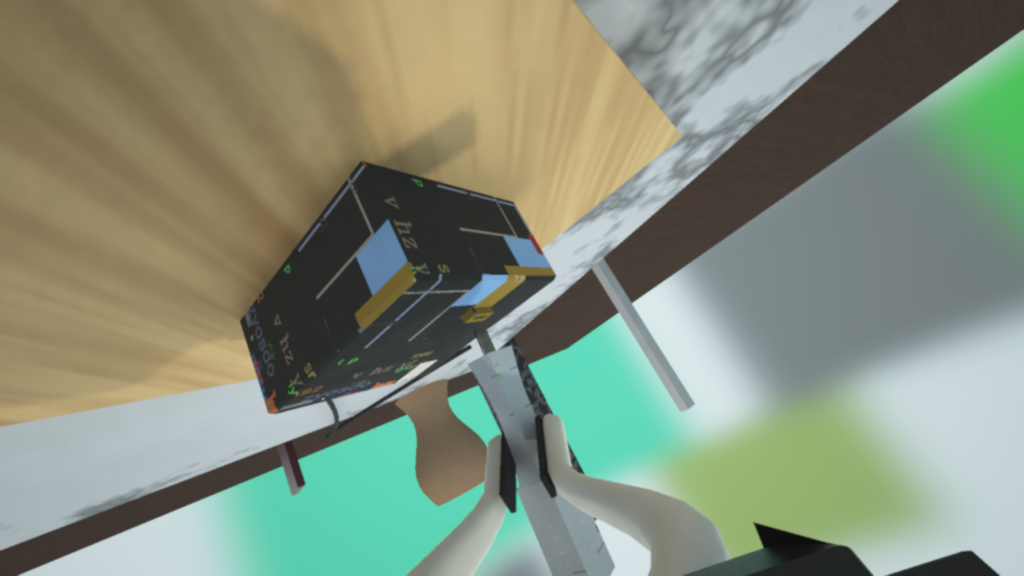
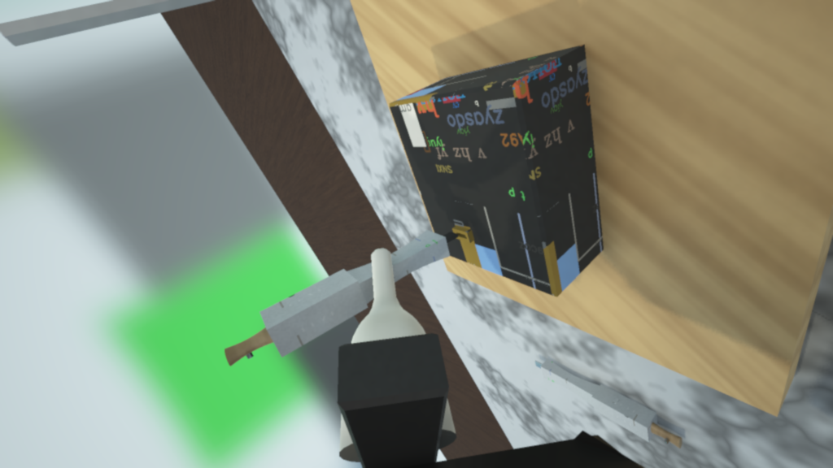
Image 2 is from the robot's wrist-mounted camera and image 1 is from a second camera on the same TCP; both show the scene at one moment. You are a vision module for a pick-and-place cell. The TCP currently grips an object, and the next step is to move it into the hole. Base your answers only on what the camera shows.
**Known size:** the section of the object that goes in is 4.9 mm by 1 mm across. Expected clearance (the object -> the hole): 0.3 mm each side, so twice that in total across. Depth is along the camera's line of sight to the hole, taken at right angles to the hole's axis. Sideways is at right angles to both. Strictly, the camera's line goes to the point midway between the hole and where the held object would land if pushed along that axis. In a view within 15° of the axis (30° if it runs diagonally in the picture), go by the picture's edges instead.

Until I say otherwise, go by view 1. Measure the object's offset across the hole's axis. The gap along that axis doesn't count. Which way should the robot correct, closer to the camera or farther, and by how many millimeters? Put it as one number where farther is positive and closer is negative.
-2 mm
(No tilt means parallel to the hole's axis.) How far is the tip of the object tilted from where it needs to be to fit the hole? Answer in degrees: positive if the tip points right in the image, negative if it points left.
+3°
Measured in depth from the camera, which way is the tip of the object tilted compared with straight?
Toward the camera
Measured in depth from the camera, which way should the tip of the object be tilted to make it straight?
Away from the camera
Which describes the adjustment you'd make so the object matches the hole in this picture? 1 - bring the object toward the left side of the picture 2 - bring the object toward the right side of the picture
2
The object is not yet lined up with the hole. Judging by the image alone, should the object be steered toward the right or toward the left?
Toward the right
